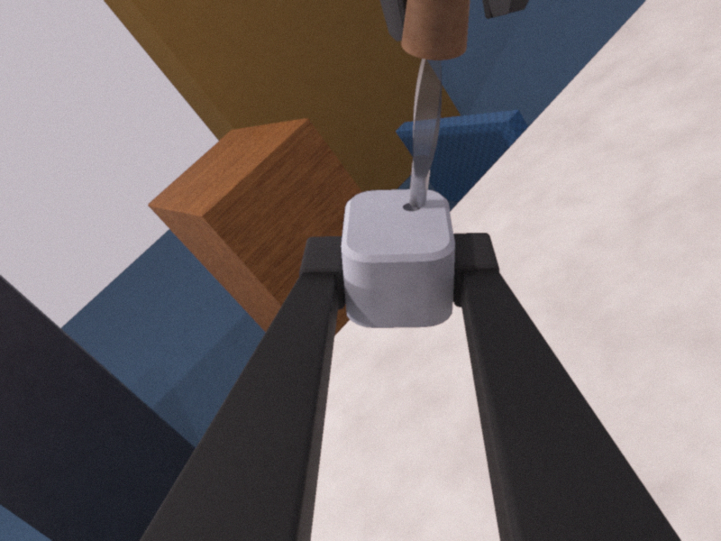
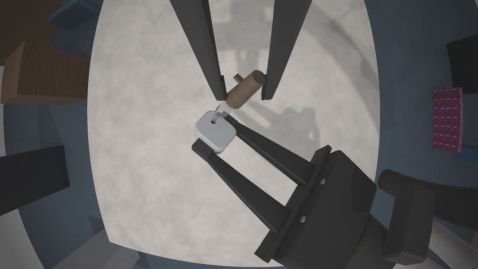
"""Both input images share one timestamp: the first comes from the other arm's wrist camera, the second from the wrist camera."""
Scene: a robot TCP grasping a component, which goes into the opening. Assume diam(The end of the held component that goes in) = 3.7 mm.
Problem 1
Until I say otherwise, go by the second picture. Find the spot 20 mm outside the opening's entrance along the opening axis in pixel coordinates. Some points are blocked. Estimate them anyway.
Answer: (218, 110)
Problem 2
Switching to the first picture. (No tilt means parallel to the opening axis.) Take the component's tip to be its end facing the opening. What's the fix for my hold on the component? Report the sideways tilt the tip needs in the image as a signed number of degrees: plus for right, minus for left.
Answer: 5°
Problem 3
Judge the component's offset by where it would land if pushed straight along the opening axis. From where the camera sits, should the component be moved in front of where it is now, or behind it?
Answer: in front
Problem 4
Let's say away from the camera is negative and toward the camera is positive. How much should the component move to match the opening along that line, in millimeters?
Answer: +1.0 mm
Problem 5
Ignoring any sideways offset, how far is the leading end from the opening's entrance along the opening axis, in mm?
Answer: 0.5 mm
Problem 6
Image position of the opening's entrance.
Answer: (411, 206)
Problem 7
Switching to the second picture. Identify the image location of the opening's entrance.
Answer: (213, 121)
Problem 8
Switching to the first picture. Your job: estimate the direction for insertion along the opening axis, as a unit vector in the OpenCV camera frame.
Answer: [0.05, 0.83, 0.55]
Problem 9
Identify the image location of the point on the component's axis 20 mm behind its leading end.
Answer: (426, 120)
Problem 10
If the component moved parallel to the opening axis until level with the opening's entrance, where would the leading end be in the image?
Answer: (417, 204)
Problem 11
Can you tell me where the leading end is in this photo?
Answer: (417, 202)
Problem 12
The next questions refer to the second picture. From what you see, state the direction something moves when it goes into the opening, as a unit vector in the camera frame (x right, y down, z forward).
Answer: [-0.29, 0.31, 0.91]
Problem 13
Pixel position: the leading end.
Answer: (213, 119)
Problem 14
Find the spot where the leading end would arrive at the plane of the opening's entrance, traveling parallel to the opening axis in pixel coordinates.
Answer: (213, 119)
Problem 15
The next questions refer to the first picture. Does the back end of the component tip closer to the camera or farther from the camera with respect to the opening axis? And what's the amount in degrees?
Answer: 10° closer
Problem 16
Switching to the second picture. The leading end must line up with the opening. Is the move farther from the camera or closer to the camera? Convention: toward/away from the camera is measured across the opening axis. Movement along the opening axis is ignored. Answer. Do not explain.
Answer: closer
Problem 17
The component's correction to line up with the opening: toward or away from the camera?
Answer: Toward
